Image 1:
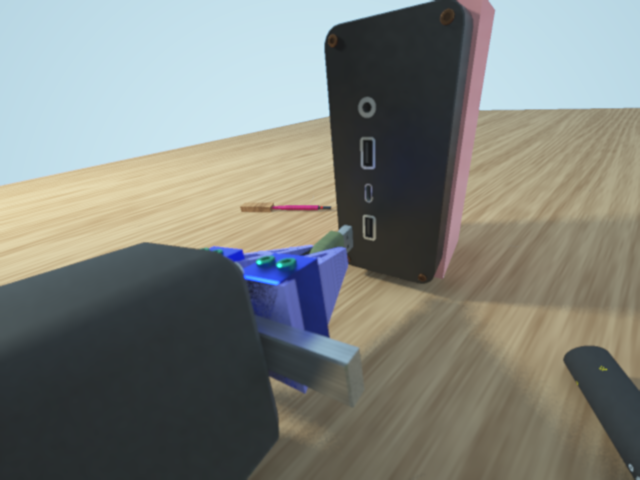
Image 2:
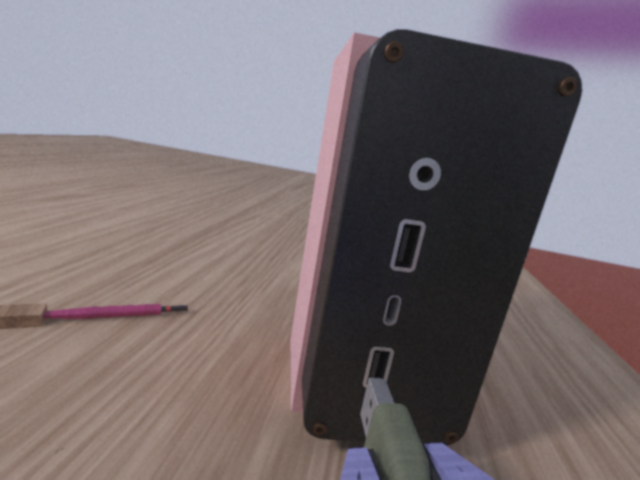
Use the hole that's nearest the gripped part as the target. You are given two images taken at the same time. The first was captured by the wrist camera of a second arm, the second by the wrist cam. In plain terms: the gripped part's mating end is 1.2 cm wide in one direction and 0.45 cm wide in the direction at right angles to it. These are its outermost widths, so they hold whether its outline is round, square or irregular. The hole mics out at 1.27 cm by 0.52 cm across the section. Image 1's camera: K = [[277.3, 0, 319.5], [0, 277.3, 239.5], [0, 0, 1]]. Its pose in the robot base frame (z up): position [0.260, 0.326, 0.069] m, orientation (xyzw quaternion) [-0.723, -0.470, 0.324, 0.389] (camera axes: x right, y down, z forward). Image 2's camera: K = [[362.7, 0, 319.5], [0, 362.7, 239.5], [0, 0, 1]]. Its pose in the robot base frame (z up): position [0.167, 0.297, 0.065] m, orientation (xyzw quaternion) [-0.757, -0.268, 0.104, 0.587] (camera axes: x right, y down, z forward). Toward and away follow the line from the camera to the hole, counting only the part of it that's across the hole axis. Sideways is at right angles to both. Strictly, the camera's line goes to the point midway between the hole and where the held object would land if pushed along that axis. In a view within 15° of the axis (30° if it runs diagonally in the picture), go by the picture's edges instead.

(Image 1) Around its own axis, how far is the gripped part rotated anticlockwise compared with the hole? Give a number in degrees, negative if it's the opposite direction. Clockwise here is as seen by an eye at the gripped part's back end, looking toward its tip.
0

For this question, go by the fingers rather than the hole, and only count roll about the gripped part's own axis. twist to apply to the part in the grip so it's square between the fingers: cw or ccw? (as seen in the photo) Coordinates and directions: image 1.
ccw

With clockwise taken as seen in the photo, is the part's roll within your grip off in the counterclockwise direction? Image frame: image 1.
No
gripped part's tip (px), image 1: (348, 236)
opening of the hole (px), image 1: (369, 227)
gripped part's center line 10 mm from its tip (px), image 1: (339, 245)
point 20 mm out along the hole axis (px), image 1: (352, 245)
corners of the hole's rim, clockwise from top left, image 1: (364, 216), (373, 217), (373, 238), (365, 237)
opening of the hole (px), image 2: (378, 368)
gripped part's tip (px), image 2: (372, 396)
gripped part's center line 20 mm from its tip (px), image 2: (392, 463)
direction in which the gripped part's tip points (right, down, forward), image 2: [-0.08, -0.30, 0.95]
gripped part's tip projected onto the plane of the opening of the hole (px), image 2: (362, 363)
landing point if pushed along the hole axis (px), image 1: (360, 224)
